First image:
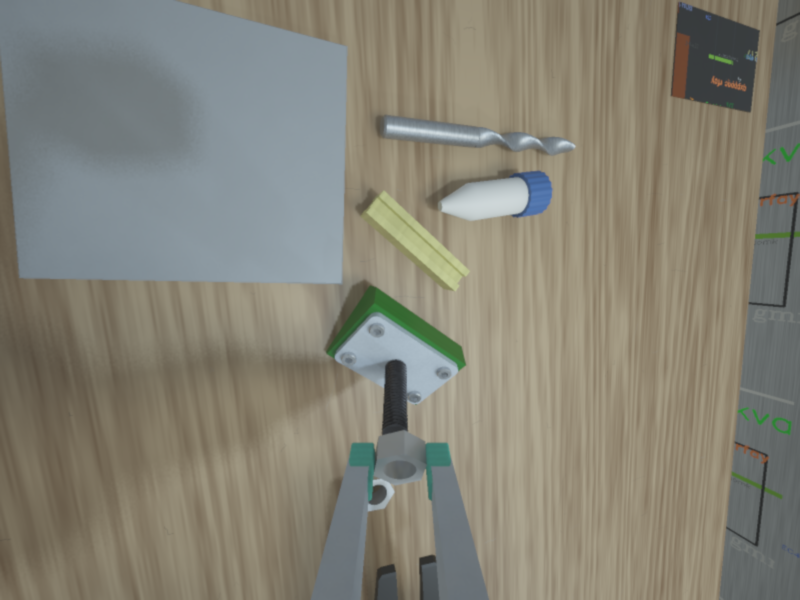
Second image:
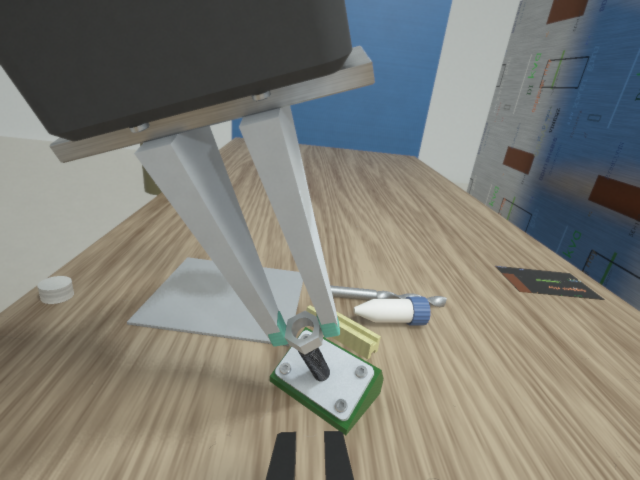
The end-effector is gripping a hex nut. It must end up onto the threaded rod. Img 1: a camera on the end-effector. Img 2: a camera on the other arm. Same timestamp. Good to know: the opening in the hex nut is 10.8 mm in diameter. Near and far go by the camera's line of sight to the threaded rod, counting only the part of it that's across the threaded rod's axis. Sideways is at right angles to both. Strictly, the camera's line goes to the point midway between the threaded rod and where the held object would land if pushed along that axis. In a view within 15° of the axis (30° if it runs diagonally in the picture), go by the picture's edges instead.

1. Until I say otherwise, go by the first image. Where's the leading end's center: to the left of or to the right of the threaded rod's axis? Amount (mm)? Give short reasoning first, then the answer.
Leading end at (399, 446), threaded rod at (394, 434)
Gap along the axis ≈ 6.0 mm
Pushed straight on, it lands at (399, 430)
Its miss has a component of 4.9 px to the right
Scale that way ≈ 2.75 px/mm
Offset = 4.9 / 2.75 = 1.8 mm
=> 1.8 mm right
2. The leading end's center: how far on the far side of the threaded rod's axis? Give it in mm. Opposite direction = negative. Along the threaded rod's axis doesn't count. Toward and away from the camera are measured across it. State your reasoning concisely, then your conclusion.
The first image: leading end at (399, 446), threaded rod at (394, 434)
The second image: leading end at (307, 336), threaded rod at (306, 346)
Let g be the gap along the axis, d the offset away from the first image's camera, and s the offset to the right in the first image
s ≈ 1.8 mm
In the first image it looks 3.8 mm out along the axis: 0.82 g + 0.58 d = 3.8
In the second image it looks 3.8 mm out along the axis: 0.48 g - 0.8 d - 0.37 s = 3.8
Solving: g = 6.0 mm, d = -2.0 mm
=> -2.0
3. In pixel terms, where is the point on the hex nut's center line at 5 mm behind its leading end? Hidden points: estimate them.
(399, 459)
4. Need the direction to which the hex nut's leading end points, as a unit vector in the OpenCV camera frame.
[0.00, -0.53, 0.85]
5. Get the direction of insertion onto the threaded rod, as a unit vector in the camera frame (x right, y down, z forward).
[0.00, -0.53, 0.85]
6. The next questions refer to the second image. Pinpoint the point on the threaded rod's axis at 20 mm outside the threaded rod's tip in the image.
(295, 327)
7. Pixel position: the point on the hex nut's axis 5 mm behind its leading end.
(304, 331)
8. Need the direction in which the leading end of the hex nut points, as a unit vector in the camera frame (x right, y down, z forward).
[0.22, 0.64, 0.74]
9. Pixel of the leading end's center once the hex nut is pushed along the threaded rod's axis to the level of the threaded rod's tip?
(310, 341)
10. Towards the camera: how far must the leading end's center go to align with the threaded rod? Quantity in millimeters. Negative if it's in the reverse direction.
1.1
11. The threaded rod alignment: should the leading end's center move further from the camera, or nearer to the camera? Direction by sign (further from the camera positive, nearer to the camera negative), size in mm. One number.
-1.1
